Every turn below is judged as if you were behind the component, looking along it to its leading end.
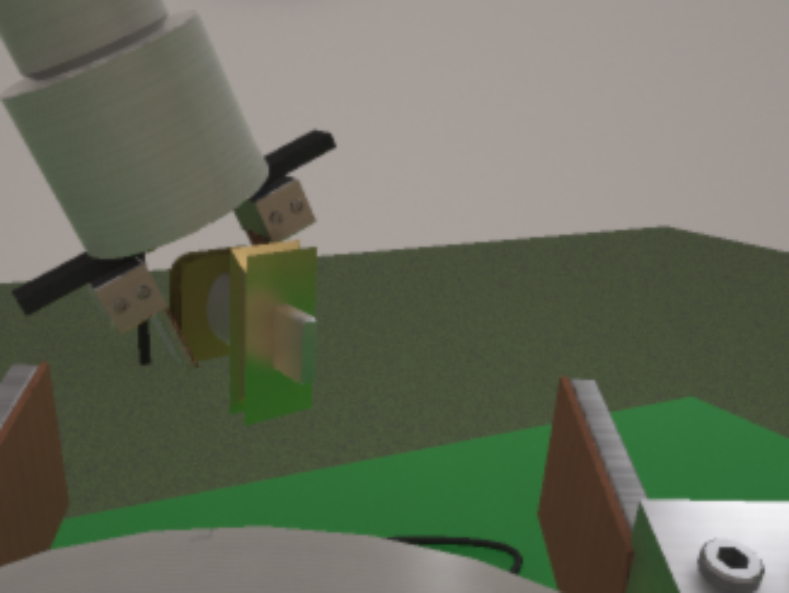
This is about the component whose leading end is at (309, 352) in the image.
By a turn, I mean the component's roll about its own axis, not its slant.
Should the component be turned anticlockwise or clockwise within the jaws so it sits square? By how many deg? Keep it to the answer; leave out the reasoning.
25° clockwise
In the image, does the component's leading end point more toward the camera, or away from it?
toward
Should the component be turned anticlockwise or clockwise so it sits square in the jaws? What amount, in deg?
25° clockwise
